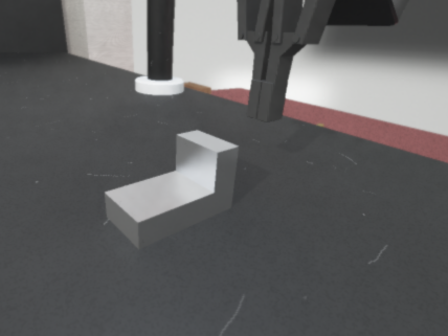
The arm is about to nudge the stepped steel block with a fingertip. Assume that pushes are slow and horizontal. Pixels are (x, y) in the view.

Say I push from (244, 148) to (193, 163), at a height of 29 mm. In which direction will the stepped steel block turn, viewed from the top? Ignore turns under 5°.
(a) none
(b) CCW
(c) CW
a
